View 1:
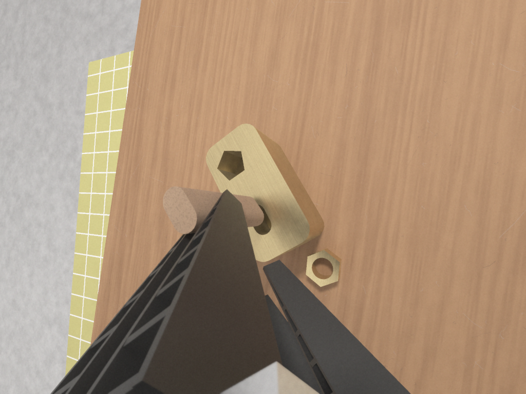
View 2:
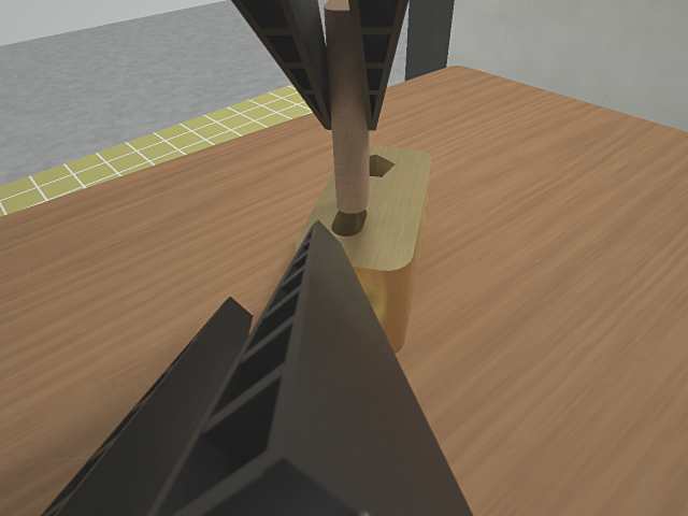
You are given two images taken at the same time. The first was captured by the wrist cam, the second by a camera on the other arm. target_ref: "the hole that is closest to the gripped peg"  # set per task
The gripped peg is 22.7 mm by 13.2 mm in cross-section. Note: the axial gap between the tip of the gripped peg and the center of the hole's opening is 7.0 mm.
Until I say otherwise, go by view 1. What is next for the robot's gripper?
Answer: Turn the gripped peg 6.6° clockwise, as seen from its tail end. Shift the gripped peg 6 mm toward the bottom of the picture and 3 mm nearer to the camera. Then push it straight in.
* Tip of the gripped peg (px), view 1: (251, 211)
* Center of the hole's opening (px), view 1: (259, 219)
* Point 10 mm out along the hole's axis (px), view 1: (253, 219)
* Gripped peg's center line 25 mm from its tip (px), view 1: (234, 210)
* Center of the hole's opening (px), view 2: (349, 220)
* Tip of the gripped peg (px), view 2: (353, 198)
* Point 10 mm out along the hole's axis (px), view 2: (348, 201)
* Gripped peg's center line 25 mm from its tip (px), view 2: (351, 145)
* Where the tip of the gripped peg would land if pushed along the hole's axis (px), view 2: (353, 211)
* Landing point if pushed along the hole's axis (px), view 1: (255, 211)
